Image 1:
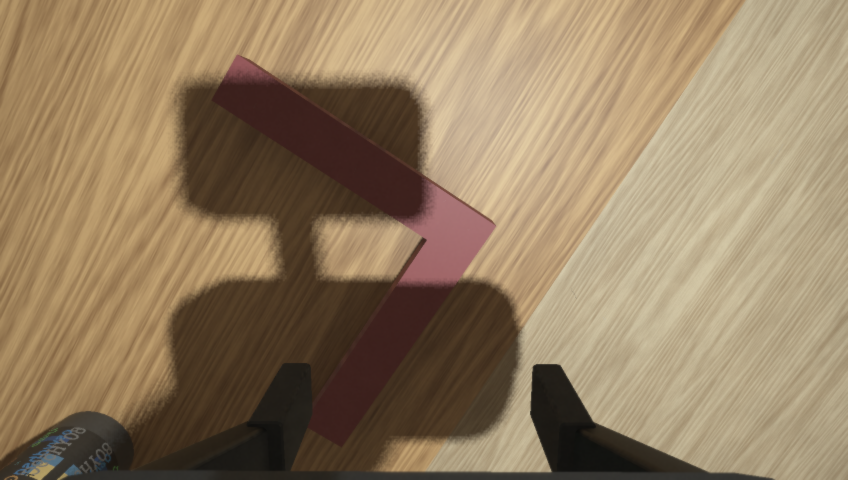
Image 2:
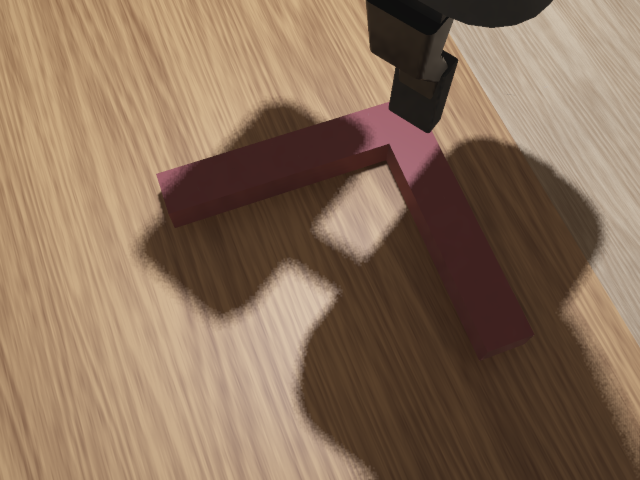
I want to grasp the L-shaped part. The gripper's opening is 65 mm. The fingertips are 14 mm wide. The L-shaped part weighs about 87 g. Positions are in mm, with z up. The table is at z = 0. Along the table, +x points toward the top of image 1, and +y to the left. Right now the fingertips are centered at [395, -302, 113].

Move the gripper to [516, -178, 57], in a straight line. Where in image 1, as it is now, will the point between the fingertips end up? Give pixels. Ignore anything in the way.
[73, 0]

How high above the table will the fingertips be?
57 mm

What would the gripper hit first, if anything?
Nothing

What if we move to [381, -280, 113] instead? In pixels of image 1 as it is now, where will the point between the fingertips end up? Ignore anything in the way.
[349, 432]

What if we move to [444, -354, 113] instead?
[609, 228]

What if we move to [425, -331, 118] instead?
[526, 299]

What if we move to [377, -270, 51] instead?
[346, 357]

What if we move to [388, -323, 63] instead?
[476, 346]

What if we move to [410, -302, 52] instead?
[421, 282]

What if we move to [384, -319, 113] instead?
[477, 425]
